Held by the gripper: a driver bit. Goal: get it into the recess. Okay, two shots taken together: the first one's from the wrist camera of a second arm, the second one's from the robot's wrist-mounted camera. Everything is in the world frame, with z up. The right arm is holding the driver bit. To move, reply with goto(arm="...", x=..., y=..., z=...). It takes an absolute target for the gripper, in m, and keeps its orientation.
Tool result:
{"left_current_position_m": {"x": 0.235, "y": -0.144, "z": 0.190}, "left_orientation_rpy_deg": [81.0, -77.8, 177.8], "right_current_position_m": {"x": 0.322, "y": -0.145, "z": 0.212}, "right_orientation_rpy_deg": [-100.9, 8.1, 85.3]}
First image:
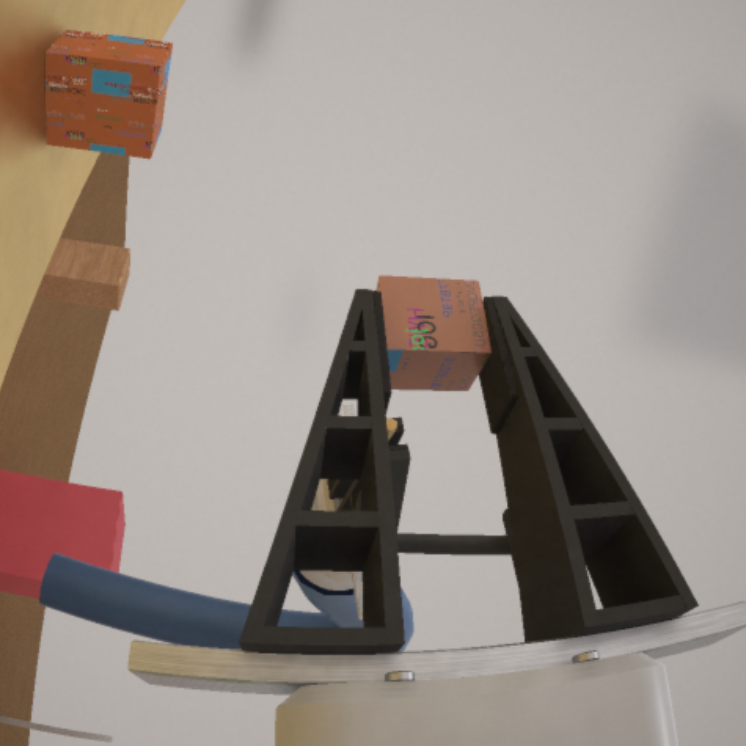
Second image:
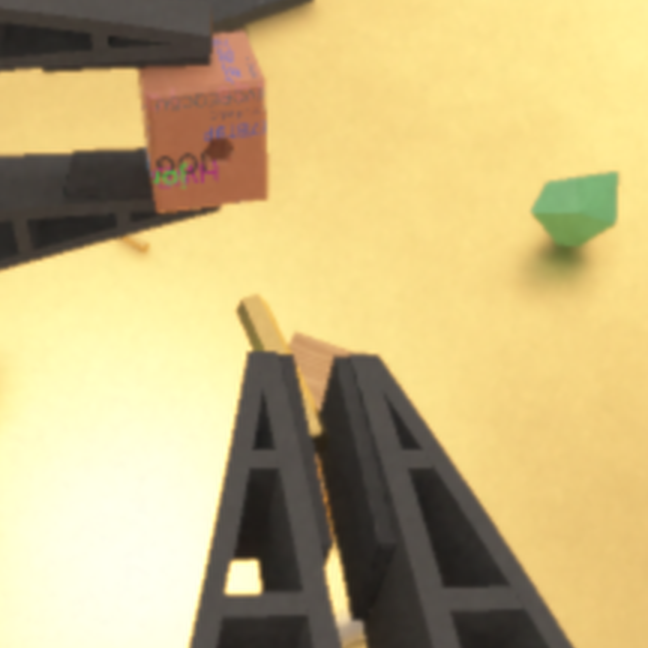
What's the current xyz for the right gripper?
{"x": 0.322, "y": -0.145, "z": 0.212}
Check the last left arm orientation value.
[81.0, -77.8, 177.8]
